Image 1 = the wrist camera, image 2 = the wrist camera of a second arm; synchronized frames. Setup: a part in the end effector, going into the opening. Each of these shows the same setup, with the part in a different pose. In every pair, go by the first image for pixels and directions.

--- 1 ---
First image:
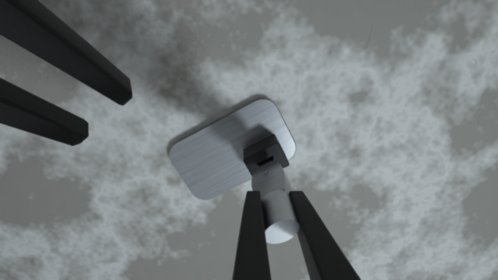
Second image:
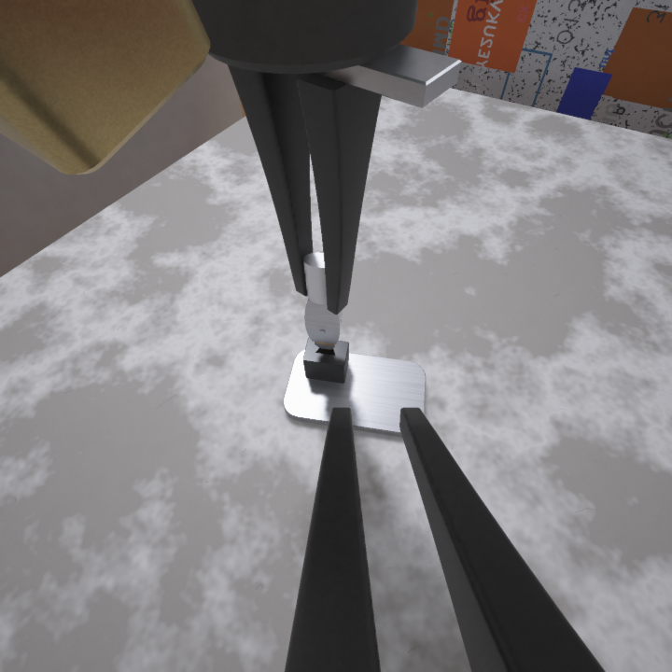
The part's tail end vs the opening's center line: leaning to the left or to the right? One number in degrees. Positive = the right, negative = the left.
0

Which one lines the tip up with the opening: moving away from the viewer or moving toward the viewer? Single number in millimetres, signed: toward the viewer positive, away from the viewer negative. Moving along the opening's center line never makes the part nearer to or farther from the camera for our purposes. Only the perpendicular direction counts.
0.0

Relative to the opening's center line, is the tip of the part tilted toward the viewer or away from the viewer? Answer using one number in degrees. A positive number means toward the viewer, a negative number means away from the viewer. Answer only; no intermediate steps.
0
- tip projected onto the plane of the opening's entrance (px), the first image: [266, 162]

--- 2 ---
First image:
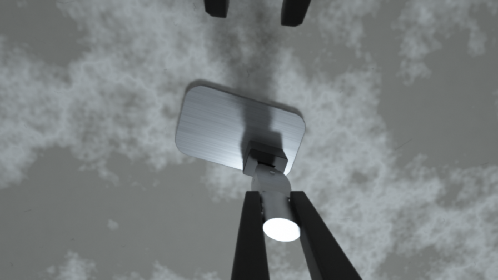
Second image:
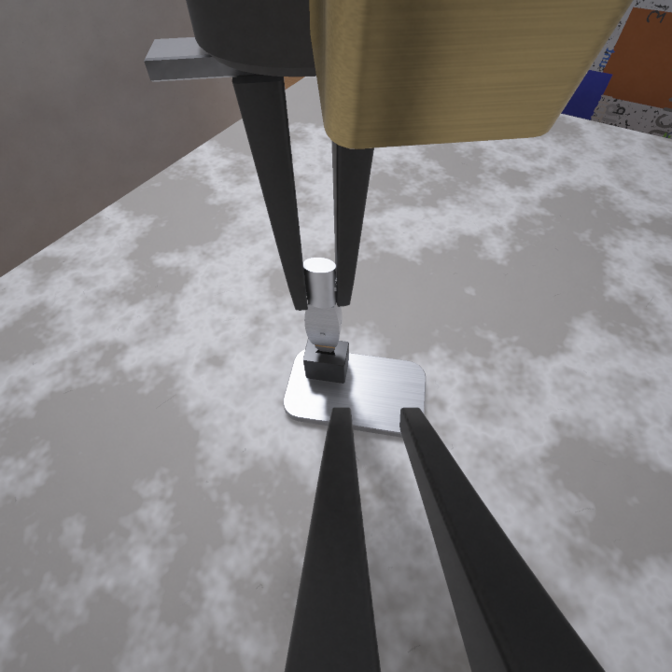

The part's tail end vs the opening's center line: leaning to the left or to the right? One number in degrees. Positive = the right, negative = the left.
0

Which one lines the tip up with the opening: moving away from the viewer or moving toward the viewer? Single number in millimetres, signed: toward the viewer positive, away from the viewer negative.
0.0

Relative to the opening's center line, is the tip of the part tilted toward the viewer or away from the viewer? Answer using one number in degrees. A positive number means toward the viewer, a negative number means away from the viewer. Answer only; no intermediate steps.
0
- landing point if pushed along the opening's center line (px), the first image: [265, 166]

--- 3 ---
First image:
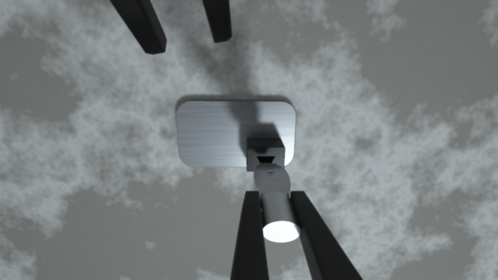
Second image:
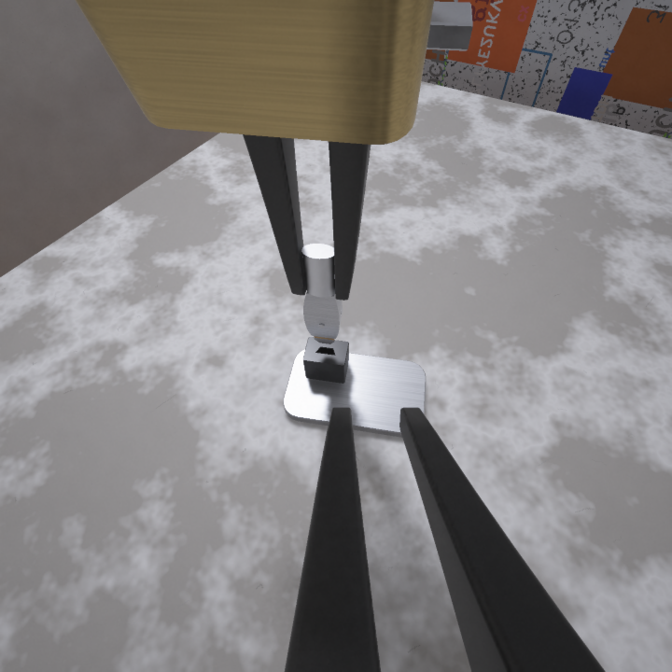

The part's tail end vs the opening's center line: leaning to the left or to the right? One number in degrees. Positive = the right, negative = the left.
0

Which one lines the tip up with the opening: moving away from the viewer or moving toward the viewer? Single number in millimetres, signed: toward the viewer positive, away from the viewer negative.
0.0

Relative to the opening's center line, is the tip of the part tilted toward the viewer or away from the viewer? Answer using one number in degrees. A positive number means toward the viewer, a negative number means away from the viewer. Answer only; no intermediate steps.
0
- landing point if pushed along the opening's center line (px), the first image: [265, 159]

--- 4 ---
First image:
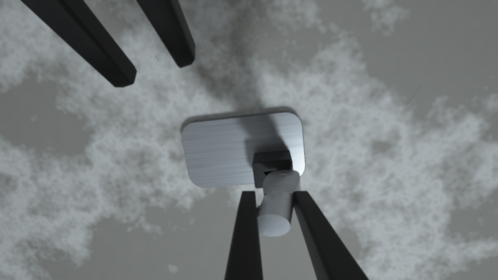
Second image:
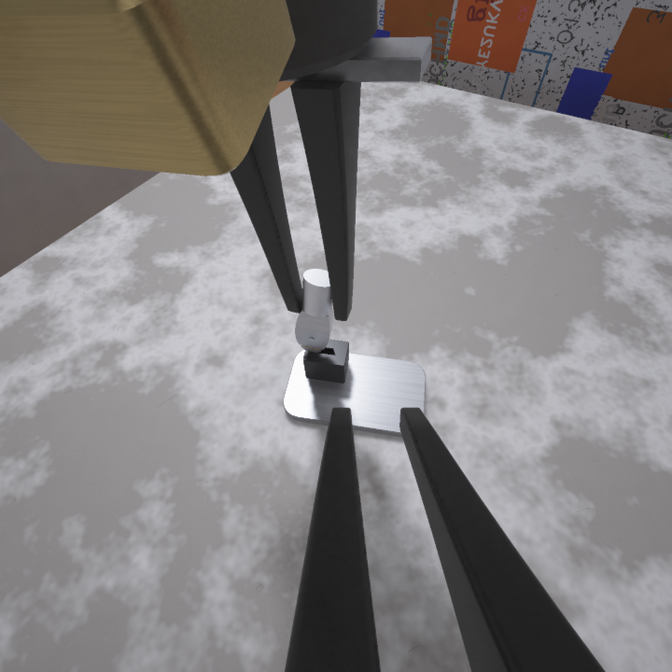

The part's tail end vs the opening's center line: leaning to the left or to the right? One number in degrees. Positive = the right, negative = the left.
-8

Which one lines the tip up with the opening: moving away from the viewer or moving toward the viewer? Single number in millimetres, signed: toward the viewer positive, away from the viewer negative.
-1.2

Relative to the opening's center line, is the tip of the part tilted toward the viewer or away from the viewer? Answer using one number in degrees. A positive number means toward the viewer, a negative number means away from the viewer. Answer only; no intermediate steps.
-5
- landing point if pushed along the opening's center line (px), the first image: [286, 171]
